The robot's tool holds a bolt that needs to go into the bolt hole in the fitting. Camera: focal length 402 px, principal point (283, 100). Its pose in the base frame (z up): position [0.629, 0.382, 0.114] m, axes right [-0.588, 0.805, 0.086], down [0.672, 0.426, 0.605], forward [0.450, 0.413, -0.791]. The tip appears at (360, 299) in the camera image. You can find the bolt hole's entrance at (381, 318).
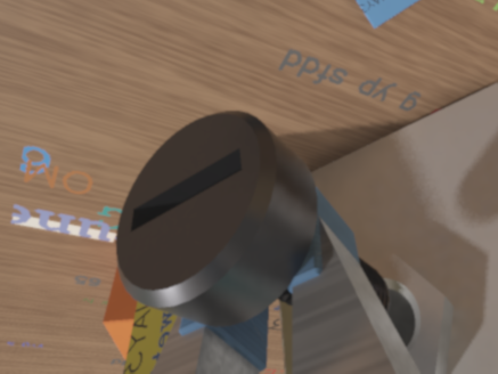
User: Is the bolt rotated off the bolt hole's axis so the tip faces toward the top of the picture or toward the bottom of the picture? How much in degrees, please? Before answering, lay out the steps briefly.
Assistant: Tip at (360, 299)
50 mm back along its center line: (233, 221)
If it were straight, that would be at (239, 191)
The difference has a component of 27.2 px toward the bottom of the picture
At about 5.06 px/mm, that's 27.2 / 5.06 = 5.4 mm
Its rear end leans asin(5.4 / 50) = 6° that way, so its tip points toward the top of the picture
=> up, 6°

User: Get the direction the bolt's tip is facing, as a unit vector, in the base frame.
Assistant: [0.35, 0.93, -0.11]

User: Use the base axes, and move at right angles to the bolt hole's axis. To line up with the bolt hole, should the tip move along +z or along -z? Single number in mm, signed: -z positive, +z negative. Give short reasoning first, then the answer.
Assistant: Move right ≈ 0.1 mm, along [-0.92, 0.37, 0.10]
Move toward the bottom of the picture ≈ 0.2 mm, along [0.09, -0.04, 0.99]
z: 0.1 × 0.1 + 0.2 × 0.99 = 0.2 mm
=> -0.2

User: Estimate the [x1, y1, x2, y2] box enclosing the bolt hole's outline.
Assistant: [352, 285, 412, 354]

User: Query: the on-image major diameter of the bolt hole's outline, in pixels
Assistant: 69 px

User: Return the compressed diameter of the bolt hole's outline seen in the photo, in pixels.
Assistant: 60 px

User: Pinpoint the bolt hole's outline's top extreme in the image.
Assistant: (375, 286)

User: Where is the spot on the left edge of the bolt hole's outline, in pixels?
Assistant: (352, 324)

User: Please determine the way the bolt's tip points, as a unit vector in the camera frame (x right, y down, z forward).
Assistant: [0.54, 0.57, 0.62]

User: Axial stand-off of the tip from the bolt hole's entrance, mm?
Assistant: 12.5 mm

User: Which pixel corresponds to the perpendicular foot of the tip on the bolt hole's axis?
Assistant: (360, 300)
